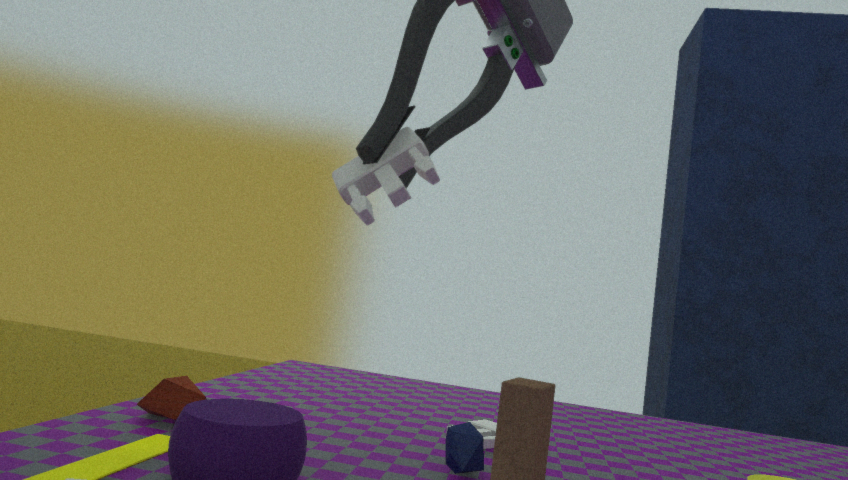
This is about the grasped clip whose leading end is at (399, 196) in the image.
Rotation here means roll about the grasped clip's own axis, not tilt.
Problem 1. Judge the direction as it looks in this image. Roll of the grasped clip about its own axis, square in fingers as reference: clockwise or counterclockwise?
clockwise

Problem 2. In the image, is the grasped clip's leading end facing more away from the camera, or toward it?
toward

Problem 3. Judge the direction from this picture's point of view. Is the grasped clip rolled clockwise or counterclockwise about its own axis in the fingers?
clockwise

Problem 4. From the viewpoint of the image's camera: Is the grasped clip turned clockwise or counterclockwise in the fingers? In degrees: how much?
6° clockwise

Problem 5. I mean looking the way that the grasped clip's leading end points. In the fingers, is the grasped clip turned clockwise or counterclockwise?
counterclockwise
